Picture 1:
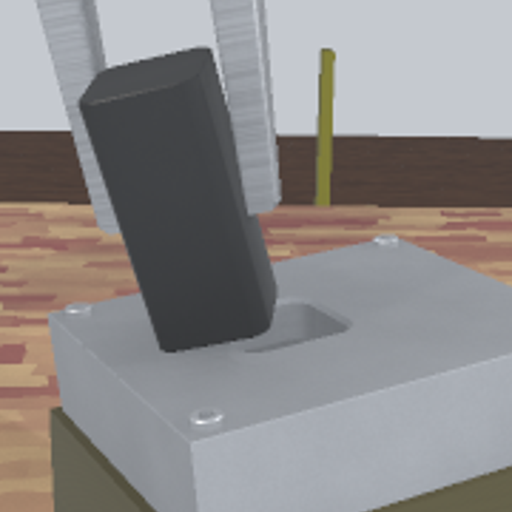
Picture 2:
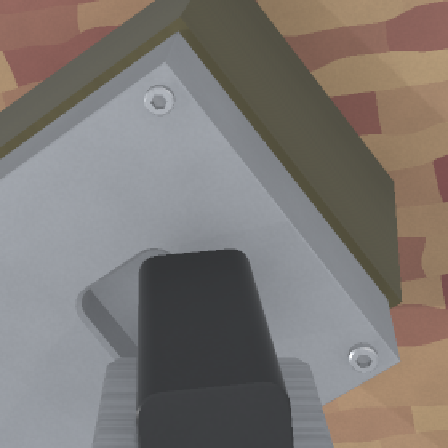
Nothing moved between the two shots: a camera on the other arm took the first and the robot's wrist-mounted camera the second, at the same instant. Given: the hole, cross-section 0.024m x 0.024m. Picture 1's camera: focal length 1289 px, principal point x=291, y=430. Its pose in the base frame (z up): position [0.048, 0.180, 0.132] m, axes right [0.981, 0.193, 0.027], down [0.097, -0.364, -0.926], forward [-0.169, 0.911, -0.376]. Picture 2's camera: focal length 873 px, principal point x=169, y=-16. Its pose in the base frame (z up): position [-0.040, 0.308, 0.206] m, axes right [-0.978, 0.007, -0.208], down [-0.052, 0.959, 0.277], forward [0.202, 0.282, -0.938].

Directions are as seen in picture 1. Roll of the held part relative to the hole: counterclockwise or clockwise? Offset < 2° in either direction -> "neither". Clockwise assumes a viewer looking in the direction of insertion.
Clockwise

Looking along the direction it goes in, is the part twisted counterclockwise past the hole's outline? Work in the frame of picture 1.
No.

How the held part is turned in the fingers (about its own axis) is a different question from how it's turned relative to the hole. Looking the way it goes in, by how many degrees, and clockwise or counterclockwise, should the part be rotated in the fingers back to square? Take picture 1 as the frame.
It should be rotated 5.1° clockwise back to square.

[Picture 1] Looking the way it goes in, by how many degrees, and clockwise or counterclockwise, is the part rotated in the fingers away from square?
It's rotated 5.1° counterclockwise away from square.

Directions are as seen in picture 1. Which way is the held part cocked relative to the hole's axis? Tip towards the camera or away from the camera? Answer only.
Away

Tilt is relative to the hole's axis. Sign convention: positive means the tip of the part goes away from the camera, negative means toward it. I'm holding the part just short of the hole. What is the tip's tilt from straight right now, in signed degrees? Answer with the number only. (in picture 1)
5.0

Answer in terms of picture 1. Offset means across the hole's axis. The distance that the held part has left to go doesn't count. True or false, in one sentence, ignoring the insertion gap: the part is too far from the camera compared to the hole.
False, it is not too far from the camera.

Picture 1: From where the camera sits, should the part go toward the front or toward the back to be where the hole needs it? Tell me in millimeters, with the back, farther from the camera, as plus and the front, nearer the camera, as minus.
+2.6 mm

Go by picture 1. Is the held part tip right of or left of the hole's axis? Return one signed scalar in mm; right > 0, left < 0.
-11.4

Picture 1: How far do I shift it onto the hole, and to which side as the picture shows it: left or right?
11.4 mm to the right

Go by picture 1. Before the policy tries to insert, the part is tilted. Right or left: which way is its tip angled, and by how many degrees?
Right, 10.1 degrees

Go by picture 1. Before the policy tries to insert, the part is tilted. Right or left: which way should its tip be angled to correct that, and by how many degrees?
Left, 10.1 degrees

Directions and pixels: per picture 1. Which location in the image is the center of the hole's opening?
x=276, y=323

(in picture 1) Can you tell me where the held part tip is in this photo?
x=220, y=319

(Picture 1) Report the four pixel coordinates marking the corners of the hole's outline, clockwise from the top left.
x=199, y=319, x=301, y=295, x=356, y=326, x=248, y=354

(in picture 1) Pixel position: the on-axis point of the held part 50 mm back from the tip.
x=147, y=79

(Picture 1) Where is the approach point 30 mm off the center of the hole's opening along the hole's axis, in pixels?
x=265, y=178

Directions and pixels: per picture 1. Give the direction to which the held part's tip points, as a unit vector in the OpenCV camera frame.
[0.24, 0.83, 0.50]

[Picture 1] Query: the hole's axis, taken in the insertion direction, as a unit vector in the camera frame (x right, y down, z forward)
[0.07, 0.90, 0.42]

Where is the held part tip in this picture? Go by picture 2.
x=197, y=305

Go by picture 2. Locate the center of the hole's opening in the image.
x=149, y=316

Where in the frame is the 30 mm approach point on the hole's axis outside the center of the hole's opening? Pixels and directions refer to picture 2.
x=125, y=414

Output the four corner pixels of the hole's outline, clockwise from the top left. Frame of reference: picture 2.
x=71, y=302, x=159, y=244, x=229, y=331, x=140, y=385

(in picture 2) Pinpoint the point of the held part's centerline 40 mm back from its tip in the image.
x=212, y=418

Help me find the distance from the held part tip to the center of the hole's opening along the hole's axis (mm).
2.9 mm

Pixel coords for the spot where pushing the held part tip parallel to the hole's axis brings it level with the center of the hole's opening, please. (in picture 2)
x=198, y=297

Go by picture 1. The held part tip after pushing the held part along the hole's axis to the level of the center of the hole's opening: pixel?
x=221, y=332

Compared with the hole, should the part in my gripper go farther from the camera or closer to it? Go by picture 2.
It should go farther from the camera.

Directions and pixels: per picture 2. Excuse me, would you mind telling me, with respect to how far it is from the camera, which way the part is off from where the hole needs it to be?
Too near the camera

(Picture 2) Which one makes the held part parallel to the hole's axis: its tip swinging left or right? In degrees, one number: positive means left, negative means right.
-7.1

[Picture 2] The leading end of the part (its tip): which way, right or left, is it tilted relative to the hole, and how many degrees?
Left, 7.1°
